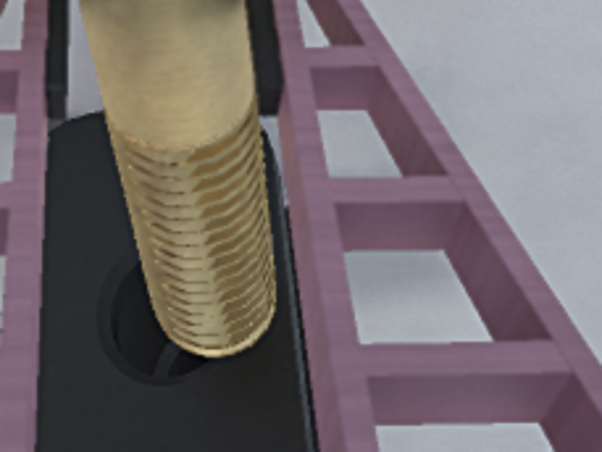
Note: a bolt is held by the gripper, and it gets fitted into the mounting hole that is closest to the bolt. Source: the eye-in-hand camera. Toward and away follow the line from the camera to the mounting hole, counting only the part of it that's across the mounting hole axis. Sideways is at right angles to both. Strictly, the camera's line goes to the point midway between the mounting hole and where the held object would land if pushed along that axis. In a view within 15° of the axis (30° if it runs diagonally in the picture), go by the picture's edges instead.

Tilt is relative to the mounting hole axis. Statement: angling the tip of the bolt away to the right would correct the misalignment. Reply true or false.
true

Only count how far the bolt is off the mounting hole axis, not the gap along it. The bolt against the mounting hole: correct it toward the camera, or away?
away

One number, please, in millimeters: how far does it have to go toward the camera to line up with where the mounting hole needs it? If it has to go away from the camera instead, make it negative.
-8.8 mm

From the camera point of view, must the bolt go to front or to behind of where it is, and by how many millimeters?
To behind, 8.8 mm

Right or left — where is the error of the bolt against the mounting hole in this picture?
Right

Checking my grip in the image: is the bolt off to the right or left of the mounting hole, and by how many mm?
Right, 7.3 mm
